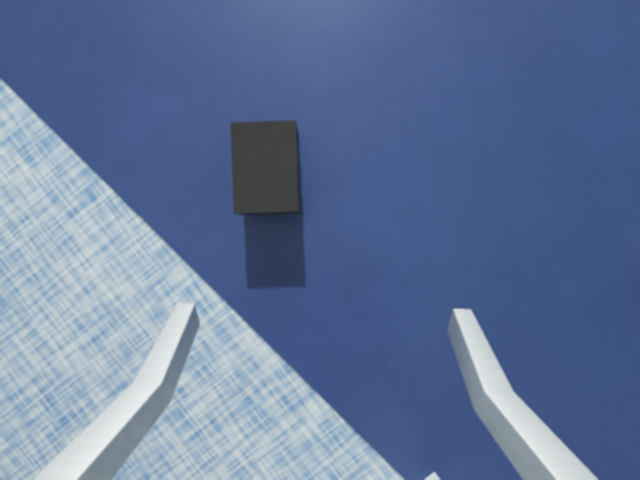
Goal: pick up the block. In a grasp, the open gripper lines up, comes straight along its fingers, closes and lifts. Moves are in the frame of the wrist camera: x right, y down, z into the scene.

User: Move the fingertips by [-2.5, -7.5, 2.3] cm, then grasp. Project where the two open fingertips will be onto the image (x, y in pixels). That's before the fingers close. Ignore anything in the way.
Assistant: [156, 121] and [368, 124]

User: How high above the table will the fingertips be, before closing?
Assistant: 2.8 cm

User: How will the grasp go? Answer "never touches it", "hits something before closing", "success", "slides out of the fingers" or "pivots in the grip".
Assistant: never touches it
